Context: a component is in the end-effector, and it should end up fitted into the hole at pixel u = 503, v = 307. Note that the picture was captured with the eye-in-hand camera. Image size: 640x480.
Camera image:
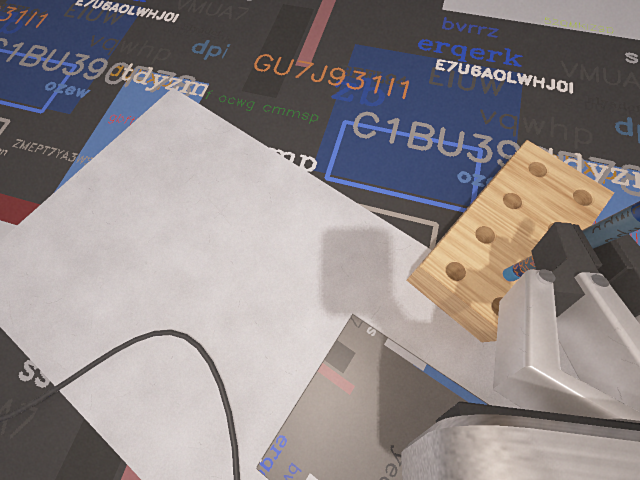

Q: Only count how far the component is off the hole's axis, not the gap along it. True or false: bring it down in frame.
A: True
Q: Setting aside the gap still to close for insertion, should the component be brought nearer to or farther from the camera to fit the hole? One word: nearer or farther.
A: nearer
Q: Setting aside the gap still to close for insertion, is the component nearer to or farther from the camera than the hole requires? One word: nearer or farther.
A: farther
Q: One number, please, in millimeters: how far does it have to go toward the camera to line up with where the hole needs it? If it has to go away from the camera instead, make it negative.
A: +6 mm
